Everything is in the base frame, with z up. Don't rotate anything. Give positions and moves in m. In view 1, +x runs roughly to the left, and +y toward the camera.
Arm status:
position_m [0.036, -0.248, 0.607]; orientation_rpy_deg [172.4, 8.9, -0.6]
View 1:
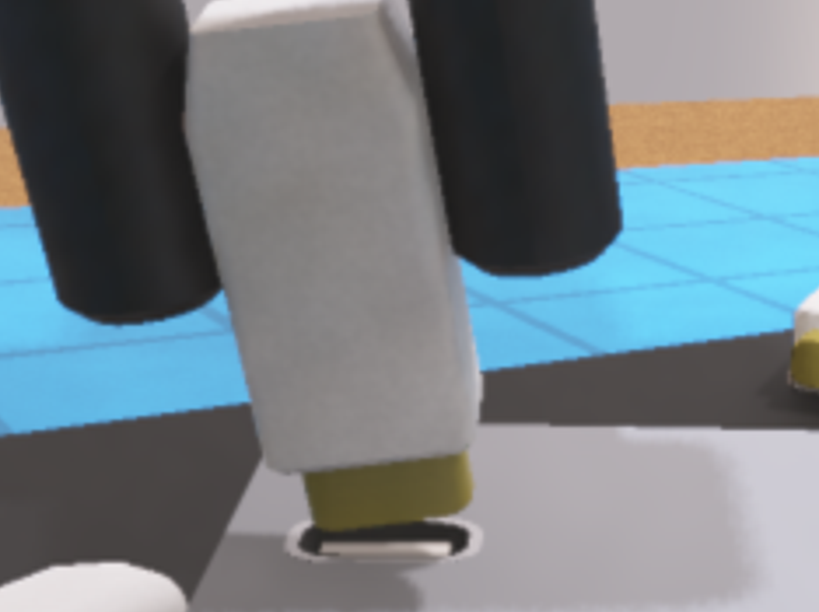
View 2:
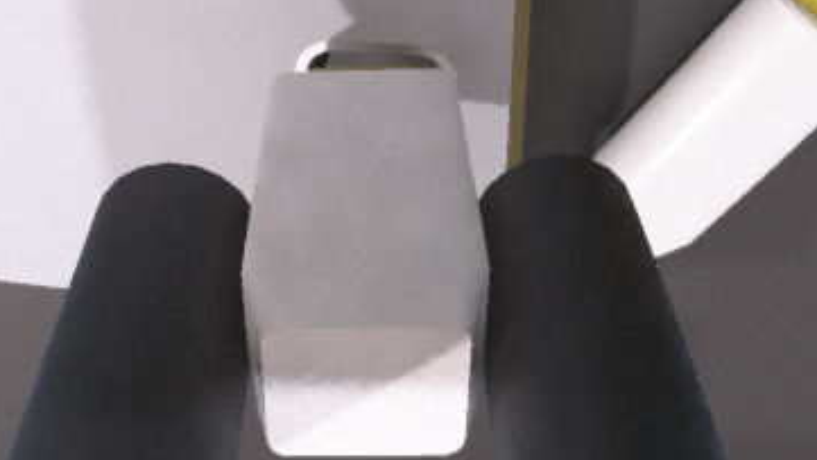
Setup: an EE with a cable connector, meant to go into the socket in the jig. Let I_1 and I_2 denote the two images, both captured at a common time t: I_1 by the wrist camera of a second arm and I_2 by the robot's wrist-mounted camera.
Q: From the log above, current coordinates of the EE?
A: [0.036, -0.248, 0.607]
